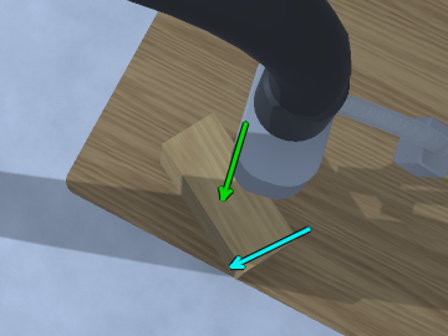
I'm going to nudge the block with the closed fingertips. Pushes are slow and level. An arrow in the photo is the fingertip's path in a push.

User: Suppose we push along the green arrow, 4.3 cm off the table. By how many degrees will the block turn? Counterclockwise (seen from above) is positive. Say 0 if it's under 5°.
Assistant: 25
